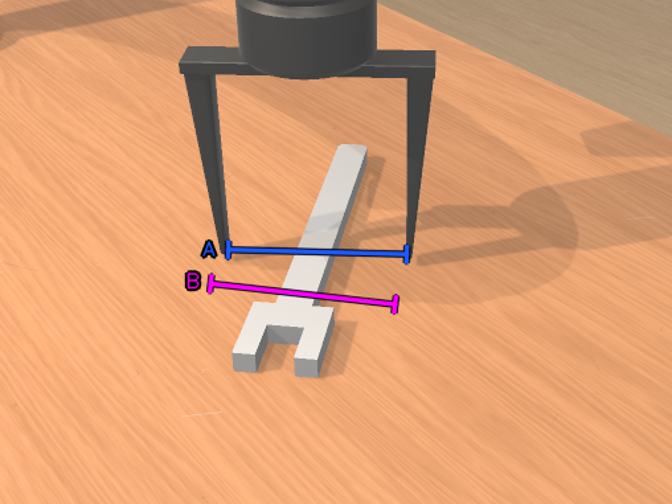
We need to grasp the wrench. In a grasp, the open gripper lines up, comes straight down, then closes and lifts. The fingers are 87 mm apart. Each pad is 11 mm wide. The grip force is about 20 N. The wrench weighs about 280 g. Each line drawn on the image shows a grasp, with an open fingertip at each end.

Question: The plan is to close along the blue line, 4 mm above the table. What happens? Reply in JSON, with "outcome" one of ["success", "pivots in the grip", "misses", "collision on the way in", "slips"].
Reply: {"outcome": "success"}
